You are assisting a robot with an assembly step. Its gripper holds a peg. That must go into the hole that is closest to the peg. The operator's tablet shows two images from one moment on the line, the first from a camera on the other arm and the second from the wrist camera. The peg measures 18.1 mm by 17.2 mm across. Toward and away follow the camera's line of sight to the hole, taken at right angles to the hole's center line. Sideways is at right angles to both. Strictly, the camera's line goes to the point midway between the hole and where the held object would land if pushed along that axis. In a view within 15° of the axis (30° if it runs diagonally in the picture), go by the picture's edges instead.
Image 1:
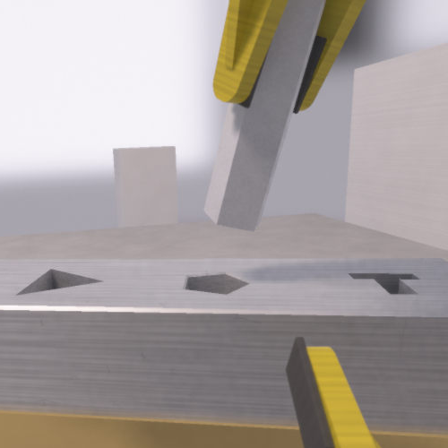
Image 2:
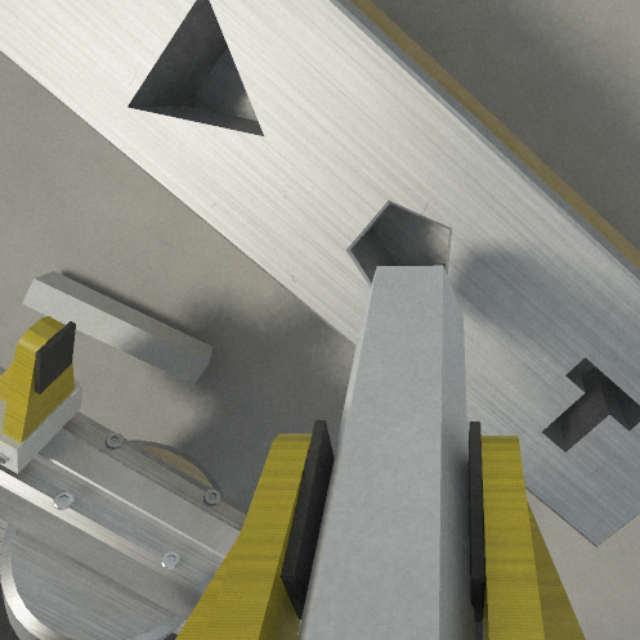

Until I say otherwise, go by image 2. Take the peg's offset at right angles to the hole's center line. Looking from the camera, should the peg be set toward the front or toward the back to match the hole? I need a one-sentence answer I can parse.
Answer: It should be set toward the front.

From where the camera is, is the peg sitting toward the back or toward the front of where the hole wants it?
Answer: back

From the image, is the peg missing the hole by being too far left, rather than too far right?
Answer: No

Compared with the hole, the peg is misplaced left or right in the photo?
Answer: Right

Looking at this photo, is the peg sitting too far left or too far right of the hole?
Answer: It's sitting too far right.

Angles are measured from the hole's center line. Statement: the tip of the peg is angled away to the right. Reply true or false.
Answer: false

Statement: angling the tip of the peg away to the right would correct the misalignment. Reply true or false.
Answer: true

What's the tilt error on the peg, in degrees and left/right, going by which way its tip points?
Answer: 12° left

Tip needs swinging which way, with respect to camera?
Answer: Away from the camera.

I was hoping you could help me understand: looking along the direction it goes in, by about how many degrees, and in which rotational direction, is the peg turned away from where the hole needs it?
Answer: 23° counterclockwise

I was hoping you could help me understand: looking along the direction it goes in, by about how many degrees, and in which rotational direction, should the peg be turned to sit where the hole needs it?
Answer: 23° clockwise
